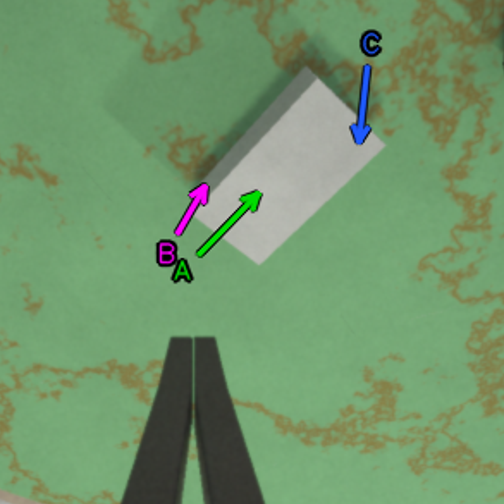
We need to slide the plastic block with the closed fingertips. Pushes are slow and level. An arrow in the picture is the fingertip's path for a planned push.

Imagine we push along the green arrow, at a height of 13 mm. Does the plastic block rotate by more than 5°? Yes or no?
No
